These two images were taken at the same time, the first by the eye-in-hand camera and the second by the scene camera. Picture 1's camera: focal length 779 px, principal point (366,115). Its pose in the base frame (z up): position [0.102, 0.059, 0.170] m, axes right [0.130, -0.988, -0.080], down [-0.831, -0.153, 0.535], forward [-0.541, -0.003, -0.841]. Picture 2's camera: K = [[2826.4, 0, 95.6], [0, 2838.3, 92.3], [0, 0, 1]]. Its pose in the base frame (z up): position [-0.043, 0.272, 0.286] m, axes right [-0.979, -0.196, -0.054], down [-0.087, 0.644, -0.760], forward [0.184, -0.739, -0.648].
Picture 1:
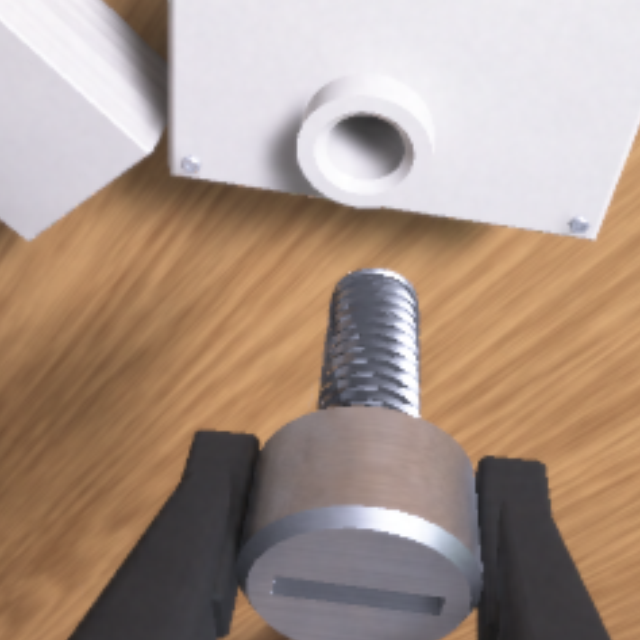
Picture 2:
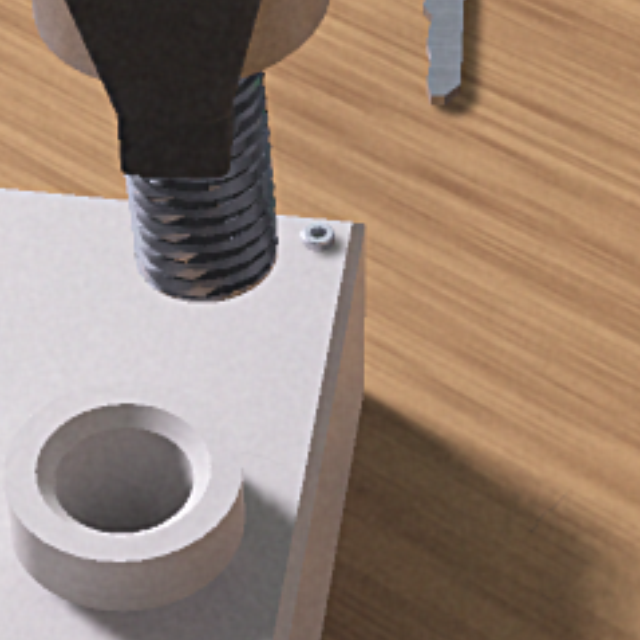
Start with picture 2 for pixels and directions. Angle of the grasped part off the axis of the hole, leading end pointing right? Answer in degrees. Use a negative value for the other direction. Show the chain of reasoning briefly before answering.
Leading end at (207,257)
10 mm back along its center line: (200,188)
If it were straight, that would be at (204,190)
The difference has a component of 4.1 px left
At about 9.31 px/mm, that's 4.1 / 9.31 = 0.4 mm
Its tail end leans asin(0.4 / 10) = 2° that way, so its leading end points right
=> 2

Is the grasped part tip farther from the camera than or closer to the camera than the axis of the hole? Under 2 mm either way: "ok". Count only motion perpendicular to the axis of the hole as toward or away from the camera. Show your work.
Picture 2: leading end at (207,257), hole at (123,468)
Picture 1: leading end at (374,299), hole at (364,154)
Let g be the gap along the axis, d the offset away from picture 2's camera, and s the offset to the right in picture 2
s ≈ 10.8 mm
In picture 2 it looks 22.1 mm out along the axis: 0.67 g + 0.74 d - 0.02 s = 22.1
In picture 1 it looks 5.5 mm across the axis (right is positive): 0.98 d + 0.2 s = 5.5
Solving: g = 29.5 mm, d = 3.4 mm
=> farther
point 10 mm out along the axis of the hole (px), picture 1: (359,184)
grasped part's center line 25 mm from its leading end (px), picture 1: (368,416)
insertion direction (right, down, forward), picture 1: [0.08, -0.54, 0.84]
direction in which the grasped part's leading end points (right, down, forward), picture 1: [0.05, -0.50, 0.87]
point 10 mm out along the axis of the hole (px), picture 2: (118,408)
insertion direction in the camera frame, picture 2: [0.05, 0.76, 0.65]
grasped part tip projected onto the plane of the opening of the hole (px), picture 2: (214,441)
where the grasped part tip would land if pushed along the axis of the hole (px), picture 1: (384,196)

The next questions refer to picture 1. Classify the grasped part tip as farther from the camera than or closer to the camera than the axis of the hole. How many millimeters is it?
10.1 mm farther

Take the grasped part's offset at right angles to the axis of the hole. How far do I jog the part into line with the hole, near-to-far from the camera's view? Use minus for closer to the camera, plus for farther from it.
-10.1 mm
